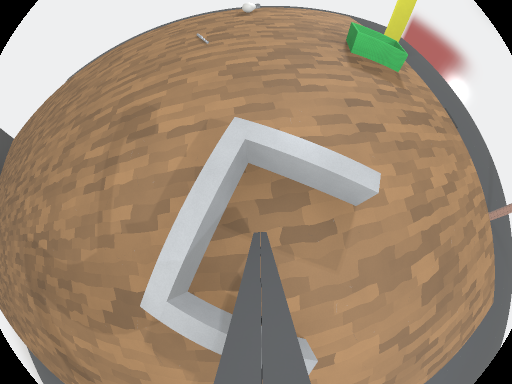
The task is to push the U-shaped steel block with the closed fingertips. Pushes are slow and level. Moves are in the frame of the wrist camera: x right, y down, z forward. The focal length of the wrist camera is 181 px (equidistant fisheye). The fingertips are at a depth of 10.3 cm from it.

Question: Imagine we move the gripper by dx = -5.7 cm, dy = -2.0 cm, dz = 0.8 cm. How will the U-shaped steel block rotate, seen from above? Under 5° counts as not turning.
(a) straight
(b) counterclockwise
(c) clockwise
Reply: a

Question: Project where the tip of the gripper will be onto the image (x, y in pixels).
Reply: (174, 203)

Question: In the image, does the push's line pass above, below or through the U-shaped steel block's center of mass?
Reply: Through it
